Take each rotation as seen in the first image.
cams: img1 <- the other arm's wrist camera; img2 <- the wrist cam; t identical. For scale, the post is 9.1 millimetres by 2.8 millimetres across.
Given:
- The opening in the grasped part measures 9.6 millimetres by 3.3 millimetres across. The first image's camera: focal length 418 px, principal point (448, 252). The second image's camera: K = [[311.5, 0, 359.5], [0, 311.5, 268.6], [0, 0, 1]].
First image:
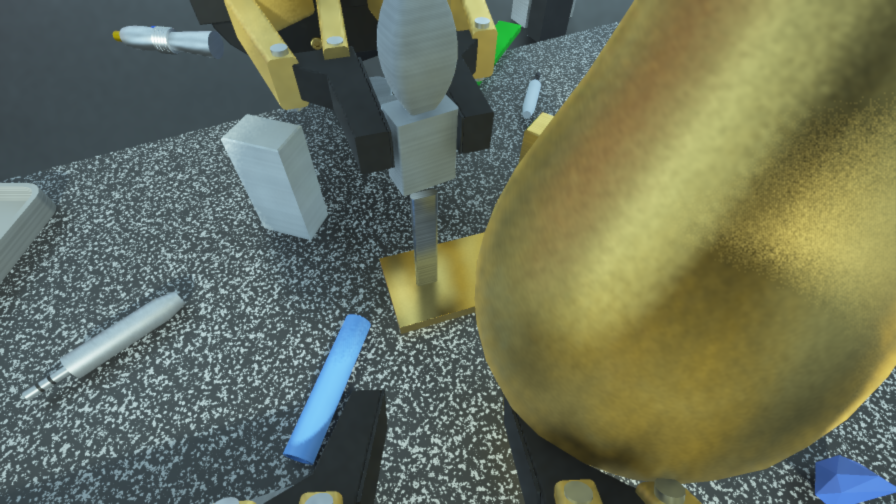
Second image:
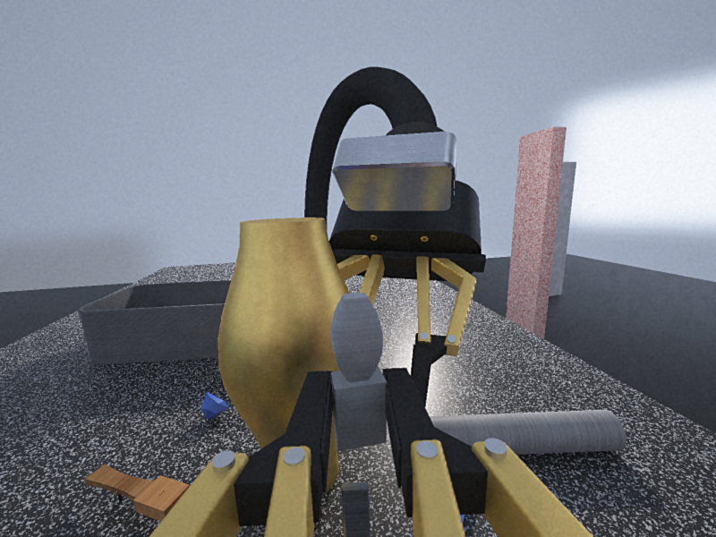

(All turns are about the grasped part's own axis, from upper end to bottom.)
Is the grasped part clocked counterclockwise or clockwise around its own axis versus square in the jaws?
counterclockwise
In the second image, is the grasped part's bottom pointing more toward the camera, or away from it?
away
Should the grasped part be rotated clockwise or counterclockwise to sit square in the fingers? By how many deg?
10.0° clockwise
